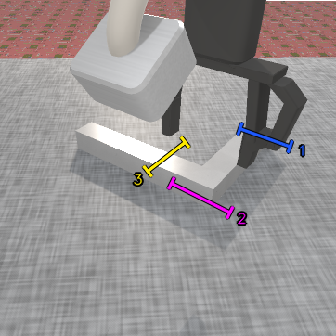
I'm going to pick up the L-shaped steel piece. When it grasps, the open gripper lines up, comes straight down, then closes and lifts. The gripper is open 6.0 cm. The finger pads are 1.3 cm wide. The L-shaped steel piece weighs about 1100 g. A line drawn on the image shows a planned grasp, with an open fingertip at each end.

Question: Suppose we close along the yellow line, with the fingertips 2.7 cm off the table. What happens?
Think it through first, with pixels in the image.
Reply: Open fingertips: (147, 171) and (185, 142)
Way in: clear.
Between the pads: nothing. They close 0.5 cm short of it.
Answer: The fingers miss it, and close on air.
